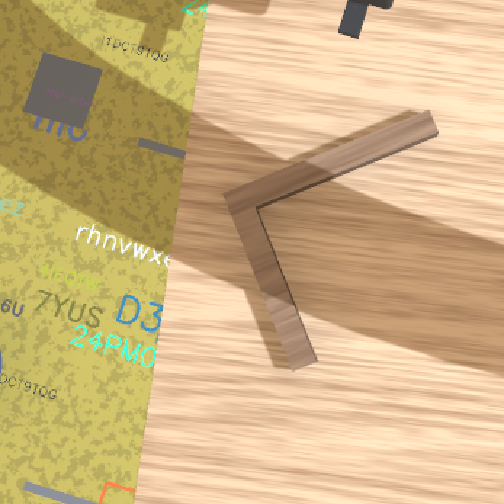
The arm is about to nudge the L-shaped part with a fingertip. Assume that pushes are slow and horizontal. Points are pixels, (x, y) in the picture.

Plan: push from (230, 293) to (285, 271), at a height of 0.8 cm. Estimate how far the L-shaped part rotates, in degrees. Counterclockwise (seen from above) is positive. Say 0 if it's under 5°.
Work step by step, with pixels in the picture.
In the picture, it goes mostly right.
The center of mass is at (307, 216).
The push's line passes below the center of mass.
Pushing right, below the center of mass, turns it counterclockwise.
Answer: 9
